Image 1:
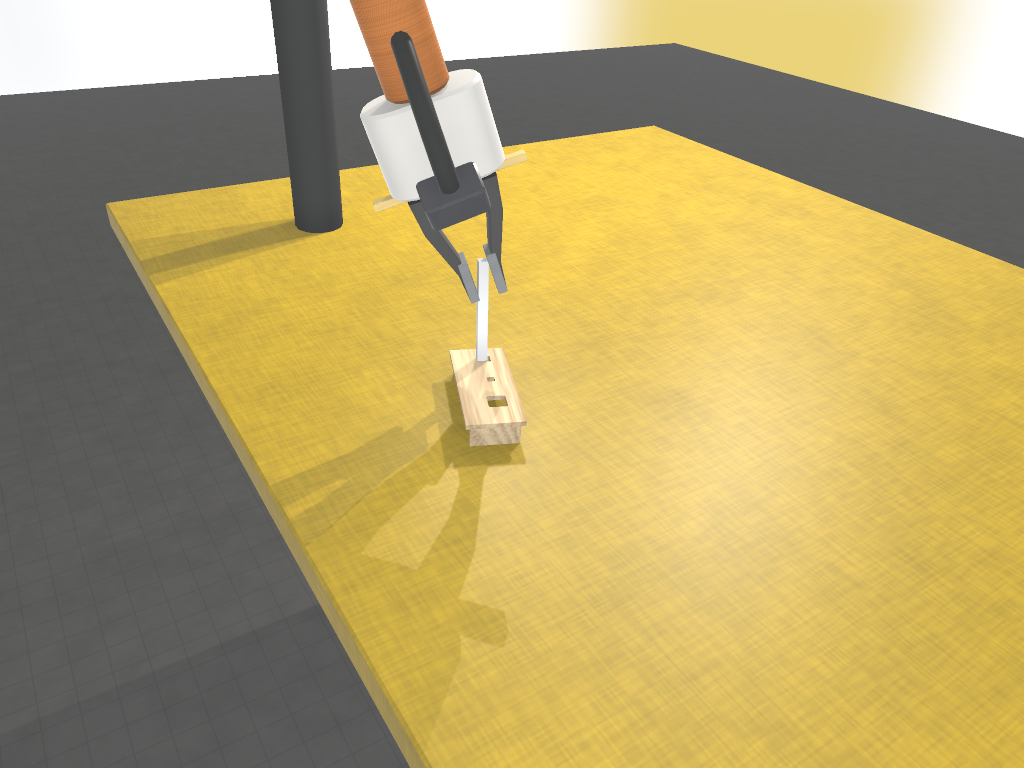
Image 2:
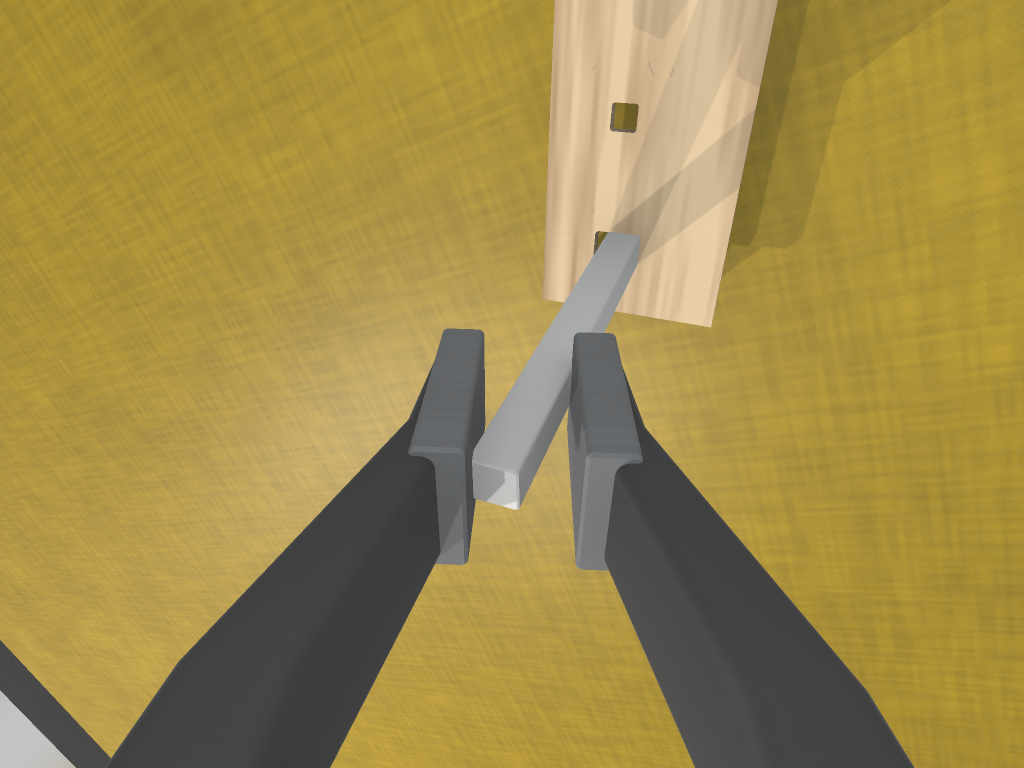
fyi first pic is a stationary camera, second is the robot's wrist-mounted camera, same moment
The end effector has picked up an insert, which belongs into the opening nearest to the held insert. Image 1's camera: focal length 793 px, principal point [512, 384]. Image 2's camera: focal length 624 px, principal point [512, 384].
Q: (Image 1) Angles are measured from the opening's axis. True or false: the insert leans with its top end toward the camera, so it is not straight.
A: False
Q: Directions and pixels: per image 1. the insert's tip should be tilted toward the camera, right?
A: no
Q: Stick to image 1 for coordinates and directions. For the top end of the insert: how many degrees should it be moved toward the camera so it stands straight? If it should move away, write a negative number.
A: +6°
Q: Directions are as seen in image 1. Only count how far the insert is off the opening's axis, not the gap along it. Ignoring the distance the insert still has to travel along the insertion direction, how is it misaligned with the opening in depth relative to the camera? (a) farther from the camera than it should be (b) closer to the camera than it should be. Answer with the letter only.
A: b
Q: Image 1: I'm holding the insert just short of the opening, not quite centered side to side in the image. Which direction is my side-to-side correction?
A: Rightward.
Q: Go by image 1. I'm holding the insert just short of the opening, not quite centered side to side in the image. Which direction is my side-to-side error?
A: Leftward.
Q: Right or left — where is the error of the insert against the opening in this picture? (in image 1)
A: Left
